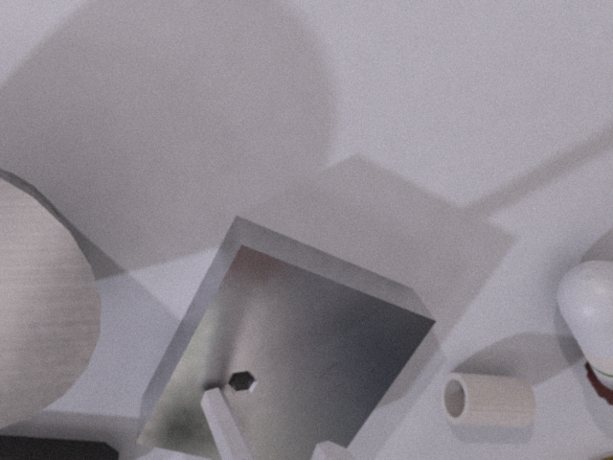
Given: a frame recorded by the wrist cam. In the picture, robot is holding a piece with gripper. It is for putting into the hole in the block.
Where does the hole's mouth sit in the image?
(241,383)
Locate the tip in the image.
(213,398)
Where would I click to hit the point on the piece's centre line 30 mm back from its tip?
(236,451)
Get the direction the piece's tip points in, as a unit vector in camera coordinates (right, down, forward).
[-0.38, -0.17, 0.91]
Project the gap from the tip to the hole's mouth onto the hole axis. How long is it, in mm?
2 mm
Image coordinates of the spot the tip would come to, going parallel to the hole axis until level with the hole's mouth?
(212,393)
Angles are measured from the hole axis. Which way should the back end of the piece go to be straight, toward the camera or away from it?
Away from the camera, by 14.3°.
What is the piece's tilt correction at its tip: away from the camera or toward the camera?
The tip needs 14.3° toward the camera.
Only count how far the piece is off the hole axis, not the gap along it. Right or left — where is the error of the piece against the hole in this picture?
Left
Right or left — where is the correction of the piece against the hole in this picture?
Right
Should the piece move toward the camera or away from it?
toward
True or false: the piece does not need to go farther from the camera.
True
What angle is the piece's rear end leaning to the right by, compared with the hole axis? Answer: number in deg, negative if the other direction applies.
10.9
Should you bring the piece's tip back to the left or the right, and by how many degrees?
The right, 10.9°
